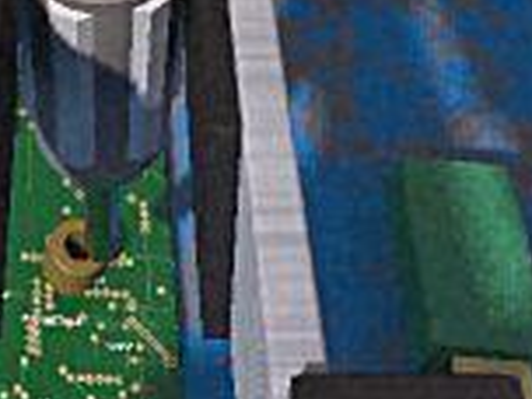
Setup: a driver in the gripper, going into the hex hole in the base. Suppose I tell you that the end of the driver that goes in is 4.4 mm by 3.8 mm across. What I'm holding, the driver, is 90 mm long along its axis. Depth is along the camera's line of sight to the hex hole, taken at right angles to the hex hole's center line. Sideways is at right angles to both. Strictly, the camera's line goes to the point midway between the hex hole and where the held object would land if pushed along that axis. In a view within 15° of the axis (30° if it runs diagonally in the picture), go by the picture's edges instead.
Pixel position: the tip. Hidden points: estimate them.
(101, 247)
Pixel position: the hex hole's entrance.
(78, 245)
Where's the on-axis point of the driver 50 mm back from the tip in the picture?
(101, 94)
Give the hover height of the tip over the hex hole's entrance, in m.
0.0105 m
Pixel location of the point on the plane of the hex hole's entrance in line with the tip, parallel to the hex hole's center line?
(86, 285)
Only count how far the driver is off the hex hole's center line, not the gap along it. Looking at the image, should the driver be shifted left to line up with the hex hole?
Yes
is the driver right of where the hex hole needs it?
yes
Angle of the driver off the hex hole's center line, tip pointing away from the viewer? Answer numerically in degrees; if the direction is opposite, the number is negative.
13.1
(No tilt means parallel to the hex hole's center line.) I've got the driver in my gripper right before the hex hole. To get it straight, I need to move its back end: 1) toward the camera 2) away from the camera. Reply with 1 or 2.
2
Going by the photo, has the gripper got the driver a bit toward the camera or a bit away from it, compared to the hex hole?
A bit toward the camera, 4.7 mm.
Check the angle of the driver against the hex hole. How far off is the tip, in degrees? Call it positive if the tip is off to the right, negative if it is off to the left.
+7.2°
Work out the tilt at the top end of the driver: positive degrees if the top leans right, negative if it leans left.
-7.2°
